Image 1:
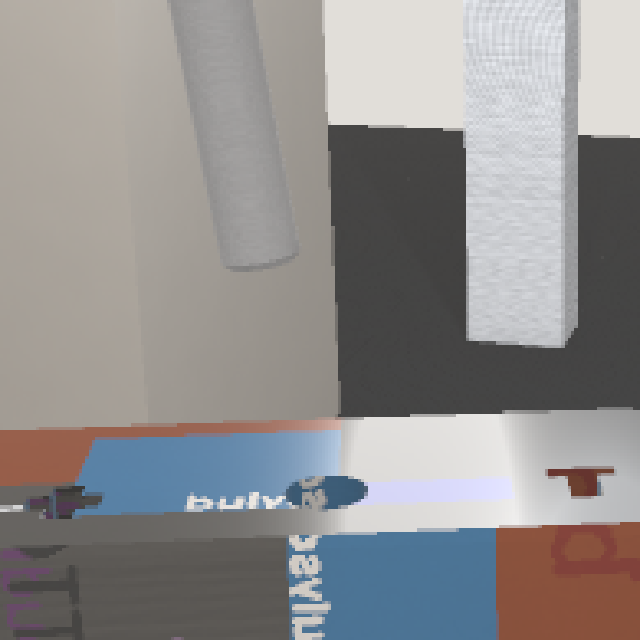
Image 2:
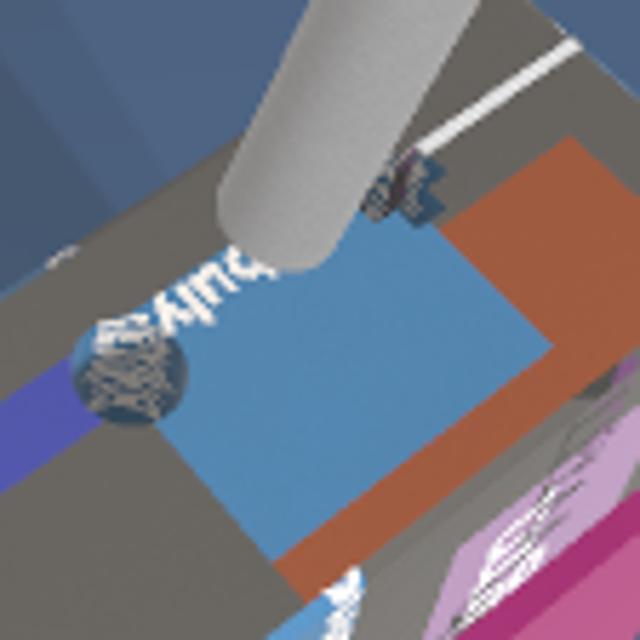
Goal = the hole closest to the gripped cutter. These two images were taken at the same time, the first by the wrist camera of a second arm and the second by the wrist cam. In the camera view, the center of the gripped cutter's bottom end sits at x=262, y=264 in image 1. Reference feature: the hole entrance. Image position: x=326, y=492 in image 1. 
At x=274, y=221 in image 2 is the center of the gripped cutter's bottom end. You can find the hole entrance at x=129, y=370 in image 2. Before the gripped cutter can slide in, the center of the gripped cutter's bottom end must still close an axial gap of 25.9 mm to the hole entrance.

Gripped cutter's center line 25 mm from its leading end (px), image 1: x=219, y=48
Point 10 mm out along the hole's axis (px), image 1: x=322, y=412
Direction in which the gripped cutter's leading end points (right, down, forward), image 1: [0.16, 0.96, 0.21]
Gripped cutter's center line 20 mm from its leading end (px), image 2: x=358, y=66
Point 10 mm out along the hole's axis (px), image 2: x=136, y=310
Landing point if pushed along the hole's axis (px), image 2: x=242, y=388
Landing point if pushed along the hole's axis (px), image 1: x=274, y=471

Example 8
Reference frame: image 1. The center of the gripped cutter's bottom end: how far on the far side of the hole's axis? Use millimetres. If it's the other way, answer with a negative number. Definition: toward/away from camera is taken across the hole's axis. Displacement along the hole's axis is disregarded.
7

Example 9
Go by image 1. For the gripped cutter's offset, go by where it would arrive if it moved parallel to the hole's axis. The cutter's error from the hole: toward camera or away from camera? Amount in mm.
Away from camera, 7 mm.

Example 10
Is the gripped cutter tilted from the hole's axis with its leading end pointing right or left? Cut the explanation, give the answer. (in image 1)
Right

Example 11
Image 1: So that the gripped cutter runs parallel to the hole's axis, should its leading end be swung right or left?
Left

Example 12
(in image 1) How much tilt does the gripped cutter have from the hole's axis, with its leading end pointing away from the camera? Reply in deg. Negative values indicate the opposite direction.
-7

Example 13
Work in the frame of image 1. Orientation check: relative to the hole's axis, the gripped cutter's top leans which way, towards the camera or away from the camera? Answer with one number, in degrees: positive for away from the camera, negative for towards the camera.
7

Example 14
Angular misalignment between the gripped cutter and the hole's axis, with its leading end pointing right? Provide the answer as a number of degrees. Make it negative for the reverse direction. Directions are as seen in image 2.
-10

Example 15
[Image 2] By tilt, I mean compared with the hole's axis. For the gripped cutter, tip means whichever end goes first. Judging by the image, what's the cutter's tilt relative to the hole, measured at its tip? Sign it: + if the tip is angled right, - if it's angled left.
-10°
